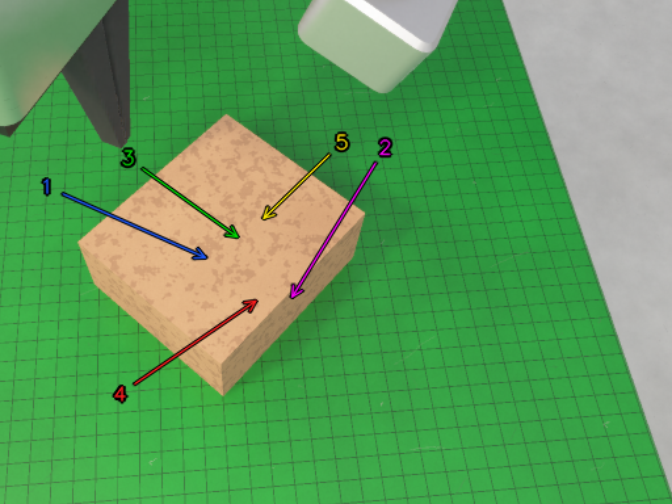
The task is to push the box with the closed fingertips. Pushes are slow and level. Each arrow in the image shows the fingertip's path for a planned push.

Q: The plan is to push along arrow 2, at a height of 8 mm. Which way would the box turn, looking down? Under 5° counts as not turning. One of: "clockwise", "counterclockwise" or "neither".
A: clockwise
